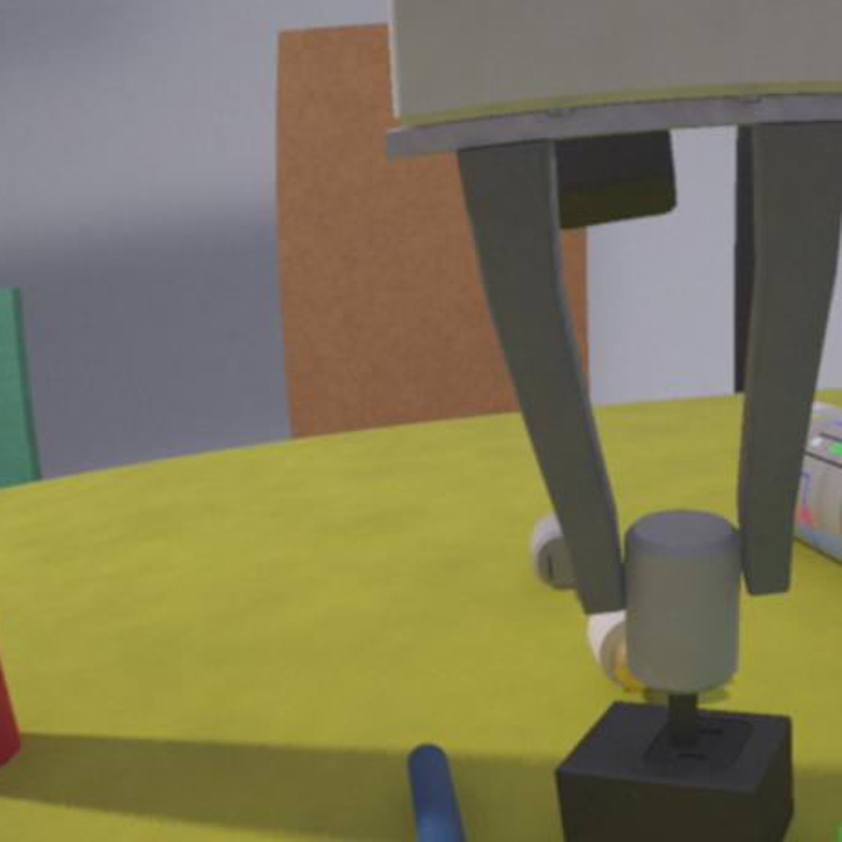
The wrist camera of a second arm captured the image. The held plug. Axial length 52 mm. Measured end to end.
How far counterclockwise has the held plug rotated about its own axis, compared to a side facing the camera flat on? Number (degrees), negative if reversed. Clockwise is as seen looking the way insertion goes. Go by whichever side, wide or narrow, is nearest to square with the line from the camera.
3

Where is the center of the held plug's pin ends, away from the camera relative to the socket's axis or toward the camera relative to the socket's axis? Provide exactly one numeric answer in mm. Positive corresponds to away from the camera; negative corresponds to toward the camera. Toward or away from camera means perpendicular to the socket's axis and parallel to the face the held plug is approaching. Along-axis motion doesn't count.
2.1

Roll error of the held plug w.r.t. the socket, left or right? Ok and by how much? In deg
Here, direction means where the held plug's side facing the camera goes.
21° right

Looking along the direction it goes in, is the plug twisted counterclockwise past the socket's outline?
Yes.

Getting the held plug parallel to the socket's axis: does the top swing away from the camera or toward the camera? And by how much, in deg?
5° away

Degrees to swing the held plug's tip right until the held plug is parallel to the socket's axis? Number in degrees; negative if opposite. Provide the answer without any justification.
3

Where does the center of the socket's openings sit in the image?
[699, 742]

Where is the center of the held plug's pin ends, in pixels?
[682, 731]

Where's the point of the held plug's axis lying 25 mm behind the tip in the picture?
[682, 636]

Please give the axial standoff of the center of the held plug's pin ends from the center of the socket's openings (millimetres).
2.3

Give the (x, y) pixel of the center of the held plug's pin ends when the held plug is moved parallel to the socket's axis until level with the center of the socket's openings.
[683, 739]
